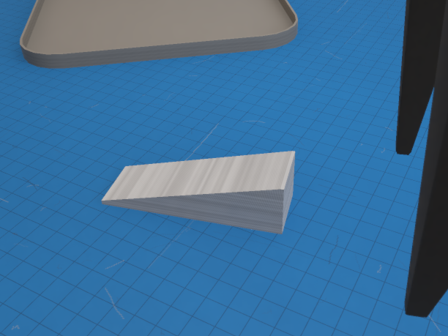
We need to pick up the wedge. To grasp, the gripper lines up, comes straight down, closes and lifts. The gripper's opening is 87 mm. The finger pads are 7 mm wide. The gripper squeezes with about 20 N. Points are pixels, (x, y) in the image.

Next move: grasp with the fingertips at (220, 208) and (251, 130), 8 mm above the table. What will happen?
A finger hits the wedge on the way in.
